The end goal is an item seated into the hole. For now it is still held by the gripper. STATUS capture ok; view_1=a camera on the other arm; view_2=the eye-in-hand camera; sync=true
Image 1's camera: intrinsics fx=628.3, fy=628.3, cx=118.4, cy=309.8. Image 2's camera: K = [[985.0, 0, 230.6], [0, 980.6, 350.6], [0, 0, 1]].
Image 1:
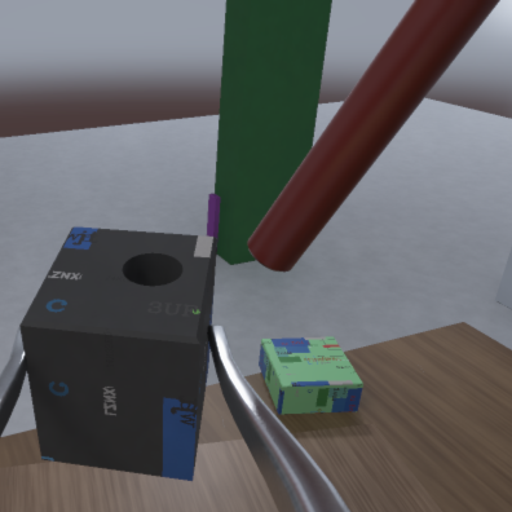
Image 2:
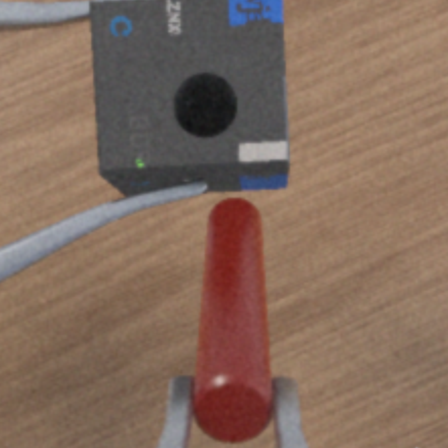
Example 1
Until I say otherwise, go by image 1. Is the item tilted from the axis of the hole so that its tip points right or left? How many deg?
Left, 25.7°

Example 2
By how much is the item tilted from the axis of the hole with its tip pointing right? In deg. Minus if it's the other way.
-25.7
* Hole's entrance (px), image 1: (152, 268)
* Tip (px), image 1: (268, 256)
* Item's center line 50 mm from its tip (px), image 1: (395, 83)
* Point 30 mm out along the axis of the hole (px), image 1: (152, 162)
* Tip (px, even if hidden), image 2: (234, 222)
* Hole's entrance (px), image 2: (205, 105)
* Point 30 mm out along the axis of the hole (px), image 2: (196, 76)
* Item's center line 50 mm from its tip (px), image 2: (233, 308)
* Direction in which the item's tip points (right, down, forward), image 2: [0.01, -0.47, 0.88]
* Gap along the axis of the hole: 2.9 mm
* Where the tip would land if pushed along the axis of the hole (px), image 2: (235, 223)
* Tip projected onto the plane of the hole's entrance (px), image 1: (267, 266)

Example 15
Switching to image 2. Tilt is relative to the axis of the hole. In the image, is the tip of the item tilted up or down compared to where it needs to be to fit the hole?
up

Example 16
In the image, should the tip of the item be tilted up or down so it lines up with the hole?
down

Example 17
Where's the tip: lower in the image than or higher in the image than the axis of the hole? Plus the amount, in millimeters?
Lower, 29.3 mm
